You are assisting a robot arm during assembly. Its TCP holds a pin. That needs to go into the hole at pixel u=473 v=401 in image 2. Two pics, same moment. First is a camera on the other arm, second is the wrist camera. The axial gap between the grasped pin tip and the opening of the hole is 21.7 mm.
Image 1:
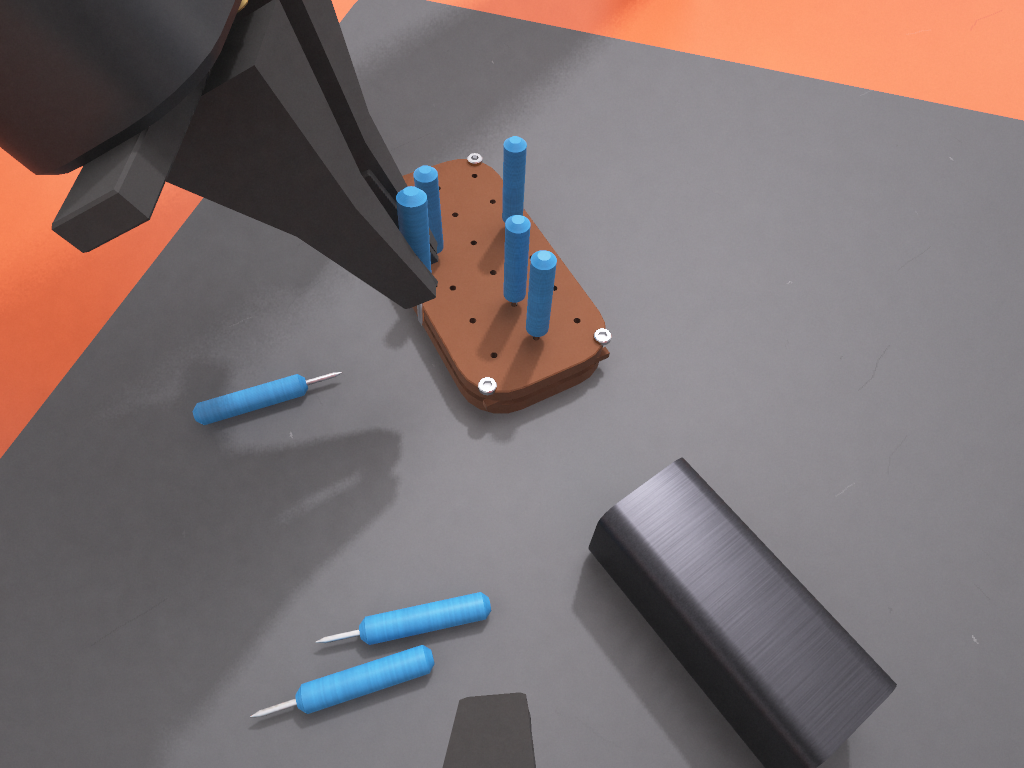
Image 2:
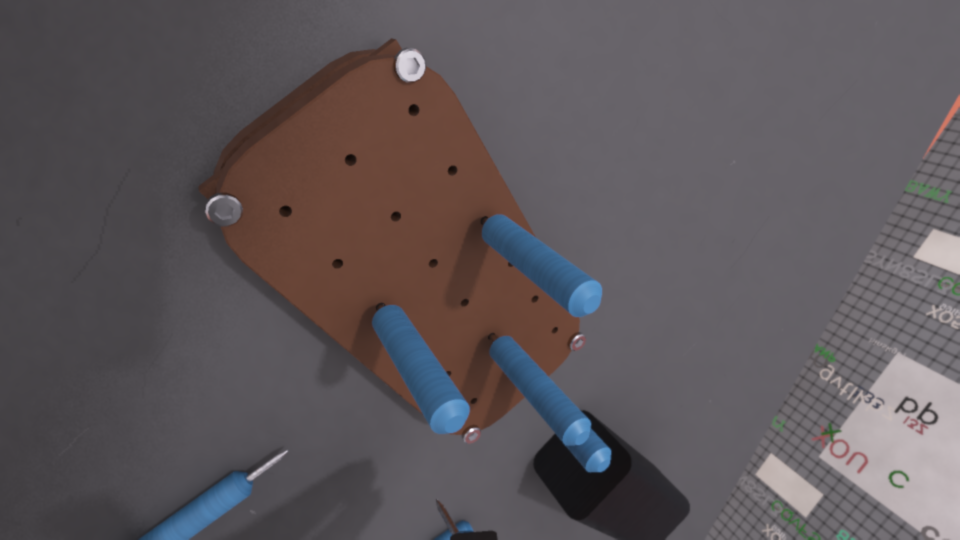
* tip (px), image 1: x=421, y=325
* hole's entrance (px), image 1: x=493, y=355
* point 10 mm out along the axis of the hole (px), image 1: x=494, y=338
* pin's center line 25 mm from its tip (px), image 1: x=416, y=265
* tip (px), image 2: x=436, y=499
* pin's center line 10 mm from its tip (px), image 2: x=453, y=529
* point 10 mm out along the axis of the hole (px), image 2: x=489, y=423
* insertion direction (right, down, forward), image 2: [-0.47, -0.45, 0.76]
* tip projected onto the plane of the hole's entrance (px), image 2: x=406, y=439
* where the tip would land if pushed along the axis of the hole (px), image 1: x=427, y=364
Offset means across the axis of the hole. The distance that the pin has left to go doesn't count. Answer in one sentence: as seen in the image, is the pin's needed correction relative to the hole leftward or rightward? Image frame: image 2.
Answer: Its needed correction is rightward.
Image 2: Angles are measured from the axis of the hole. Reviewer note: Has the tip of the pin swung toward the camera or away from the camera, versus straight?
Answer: The tip has swung 5° away from the camera.
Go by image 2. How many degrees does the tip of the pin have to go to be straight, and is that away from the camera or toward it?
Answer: 5°, toward the camera
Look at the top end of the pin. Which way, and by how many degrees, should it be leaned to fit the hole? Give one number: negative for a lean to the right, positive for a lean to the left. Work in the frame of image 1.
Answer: +2°
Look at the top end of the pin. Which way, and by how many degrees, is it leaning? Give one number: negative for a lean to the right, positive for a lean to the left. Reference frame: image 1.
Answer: -2°
